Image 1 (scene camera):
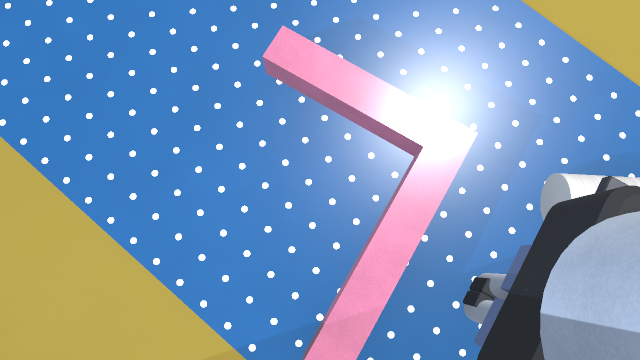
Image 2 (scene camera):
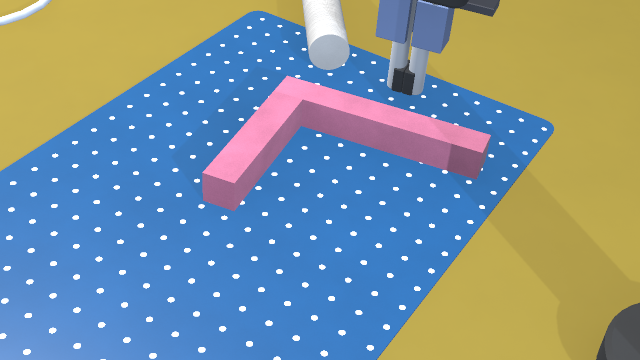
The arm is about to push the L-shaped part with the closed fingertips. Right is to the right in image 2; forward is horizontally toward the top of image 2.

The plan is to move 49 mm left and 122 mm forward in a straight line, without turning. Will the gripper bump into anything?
Yes.
